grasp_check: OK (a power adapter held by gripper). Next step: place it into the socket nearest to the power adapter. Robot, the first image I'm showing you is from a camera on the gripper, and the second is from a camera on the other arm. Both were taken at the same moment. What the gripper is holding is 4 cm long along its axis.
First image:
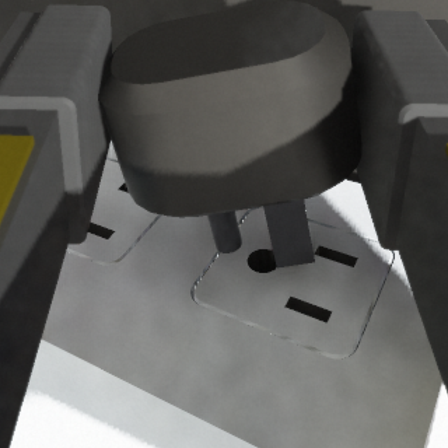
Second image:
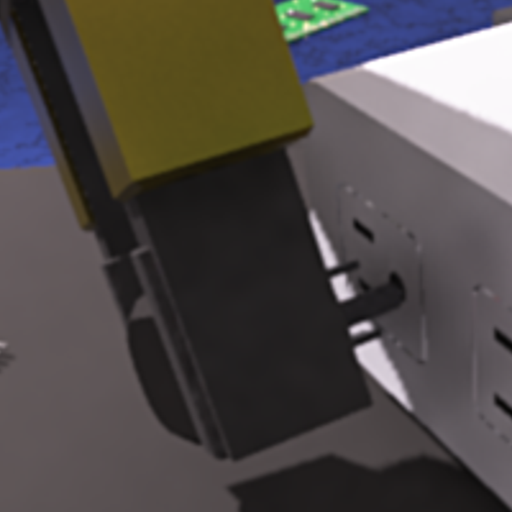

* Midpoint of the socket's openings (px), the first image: (294, 271)
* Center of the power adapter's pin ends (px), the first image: (262, 240)
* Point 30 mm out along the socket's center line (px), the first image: (289, 124)
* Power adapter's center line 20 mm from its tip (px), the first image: (241, 147)
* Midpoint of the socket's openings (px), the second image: (380, 272)
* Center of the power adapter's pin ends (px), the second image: (377, 297)
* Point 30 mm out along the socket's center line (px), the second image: (227, 329)
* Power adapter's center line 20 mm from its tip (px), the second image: (279, 335)
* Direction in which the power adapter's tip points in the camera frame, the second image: [0.79, -0.35, 0.51]
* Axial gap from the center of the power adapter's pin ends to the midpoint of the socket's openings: 4.3 mm
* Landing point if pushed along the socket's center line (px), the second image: (398, 289)
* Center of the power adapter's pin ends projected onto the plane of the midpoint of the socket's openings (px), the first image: (263, 258)

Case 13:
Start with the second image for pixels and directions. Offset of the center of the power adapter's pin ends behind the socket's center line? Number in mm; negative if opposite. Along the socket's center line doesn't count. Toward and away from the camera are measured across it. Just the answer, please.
-4.6

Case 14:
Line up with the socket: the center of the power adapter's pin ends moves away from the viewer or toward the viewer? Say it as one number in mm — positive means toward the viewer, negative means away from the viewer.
-4.6

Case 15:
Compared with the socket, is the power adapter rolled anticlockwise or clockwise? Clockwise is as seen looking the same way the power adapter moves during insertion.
Anticlockwise

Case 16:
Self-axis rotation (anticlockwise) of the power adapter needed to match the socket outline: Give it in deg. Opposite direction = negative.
-29

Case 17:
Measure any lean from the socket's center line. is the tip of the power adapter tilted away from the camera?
yes

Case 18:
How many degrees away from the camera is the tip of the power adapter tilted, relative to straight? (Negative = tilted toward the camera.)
7°

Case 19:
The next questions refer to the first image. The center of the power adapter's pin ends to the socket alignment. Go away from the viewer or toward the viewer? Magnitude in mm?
3.1 mm toward

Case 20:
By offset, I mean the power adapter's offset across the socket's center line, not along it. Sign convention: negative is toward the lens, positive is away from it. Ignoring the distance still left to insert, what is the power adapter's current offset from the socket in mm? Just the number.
3.1
